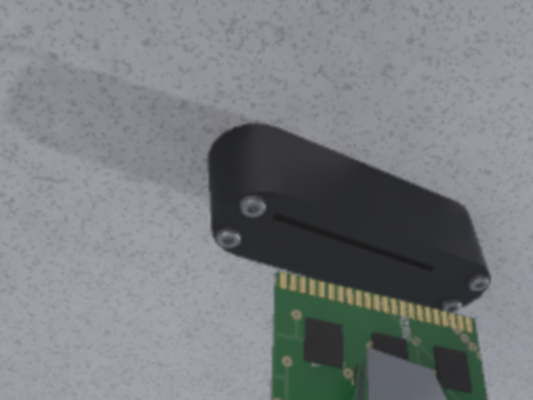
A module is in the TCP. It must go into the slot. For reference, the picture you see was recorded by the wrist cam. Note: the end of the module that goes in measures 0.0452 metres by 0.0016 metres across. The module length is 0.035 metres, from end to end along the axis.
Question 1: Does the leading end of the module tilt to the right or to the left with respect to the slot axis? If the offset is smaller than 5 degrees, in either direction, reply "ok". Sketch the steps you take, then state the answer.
Leading end at (380, 297)
10 mm back along its center line: (383, 339)
If it were straight, that would be at (389, 337)
The difference has a component of 6.3 px to the left
At about 5.09 px/mm, that's 6.3 / 5.09 = 1.2 mm
Its tail end leans asin(1.2 / 10) = 7° that way, so its leading end points to the right
So: Right
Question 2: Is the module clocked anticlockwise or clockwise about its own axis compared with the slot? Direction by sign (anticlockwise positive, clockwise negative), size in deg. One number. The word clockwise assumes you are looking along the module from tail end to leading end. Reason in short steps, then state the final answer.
Across its leading end, its midline runs from (277, 272) to (471, 319)
Matched to the slot, that would run from (286, 262) to (461, 327)
So it's rolled about 9° anticlockwise
So: 9
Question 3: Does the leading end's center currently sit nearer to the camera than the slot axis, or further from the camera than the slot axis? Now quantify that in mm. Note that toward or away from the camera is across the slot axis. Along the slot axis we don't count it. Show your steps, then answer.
Leading end at (380, 297), slot at (359, 245)
Gap along the axis ≈ 21.9 mm
Pushed straight in, it lands at (362, 218)
Its miss has a component of 25.8 px nearer to the camera
Scale that way ≈ 2.85 px/mm
Offset = 25.8 / 2.85 = 9.1 mm
So: 9.1 mm nearer
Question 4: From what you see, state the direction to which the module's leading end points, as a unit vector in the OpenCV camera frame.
[-0.05, -0.81, 0.59]
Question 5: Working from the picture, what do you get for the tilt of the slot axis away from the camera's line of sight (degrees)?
51
